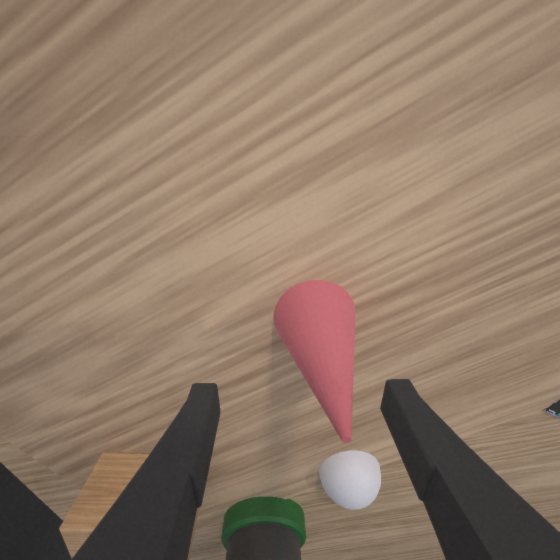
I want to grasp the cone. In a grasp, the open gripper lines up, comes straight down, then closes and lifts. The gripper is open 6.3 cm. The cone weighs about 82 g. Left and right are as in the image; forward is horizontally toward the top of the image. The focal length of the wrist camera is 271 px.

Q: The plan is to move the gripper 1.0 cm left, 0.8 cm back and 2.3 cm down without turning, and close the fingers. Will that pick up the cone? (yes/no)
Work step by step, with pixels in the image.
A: Open fingertips: [208, 371] and [341, 368]
Their height above the table: 6.7 cm
Way in: a finger hits the cone at [346, 399].
Answer: no
